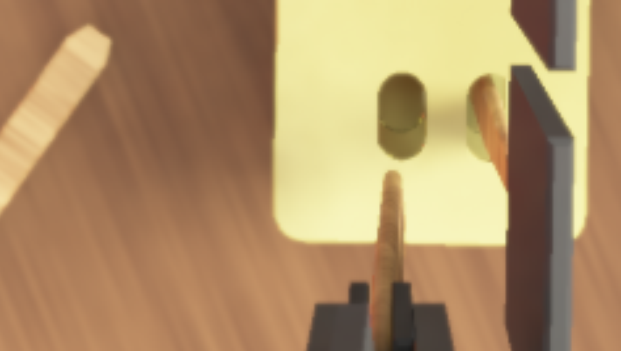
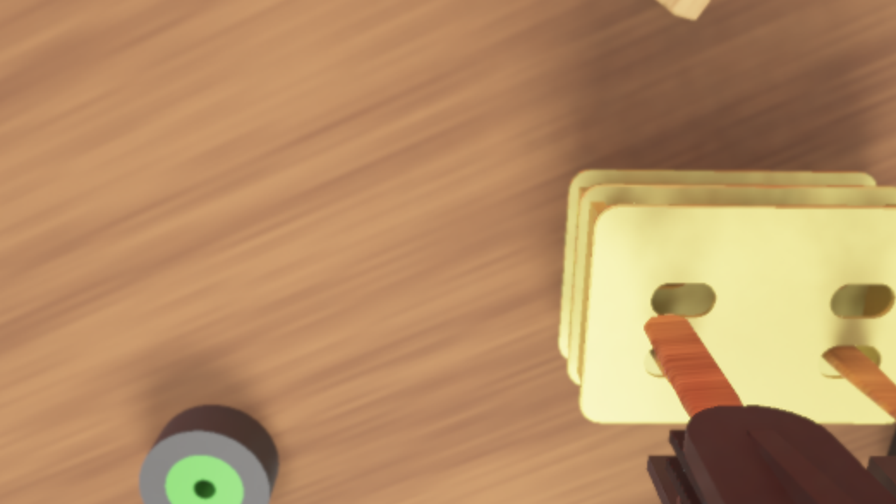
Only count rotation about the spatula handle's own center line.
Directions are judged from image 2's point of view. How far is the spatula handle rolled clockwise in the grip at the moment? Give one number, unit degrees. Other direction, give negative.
-6
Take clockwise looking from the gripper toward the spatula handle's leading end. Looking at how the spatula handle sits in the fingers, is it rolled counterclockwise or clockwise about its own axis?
counterclockwise
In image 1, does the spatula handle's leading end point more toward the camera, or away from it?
away
